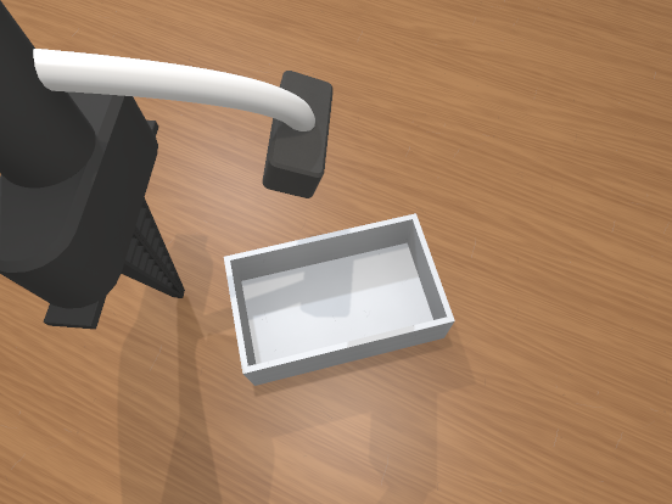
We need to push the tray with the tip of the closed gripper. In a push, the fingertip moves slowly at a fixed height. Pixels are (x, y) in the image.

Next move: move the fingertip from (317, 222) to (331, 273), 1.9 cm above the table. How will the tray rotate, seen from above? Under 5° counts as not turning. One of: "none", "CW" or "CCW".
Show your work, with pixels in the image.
In the image, it goes mostly down.
The center of mass is at (336, 301).
The push's line passes through the center of mass.
Pushing down, through the center of mass, slides it with almost no turn.
Answer: none
